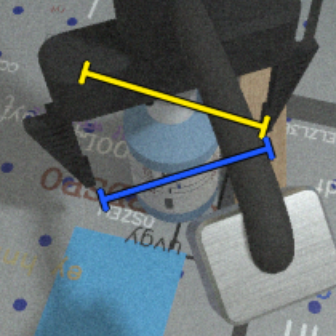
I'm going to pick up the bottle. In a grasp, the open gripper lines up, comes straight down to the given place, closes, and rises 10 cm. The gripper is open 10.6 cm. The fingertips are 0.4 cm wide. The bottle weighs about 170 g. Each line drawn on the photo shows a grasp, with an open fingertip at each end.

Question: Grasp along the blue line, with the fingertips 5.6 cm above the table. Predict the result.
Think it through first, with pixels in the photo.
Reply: Open fingertips: (103, 199) and (268, 148)
Way in: clear.
The fingers overlap it by 3.4 cm from their tips.
They meet a corner or a slope.
That's too steep for friction to hold.
Answer: It slips out as the fingers close.
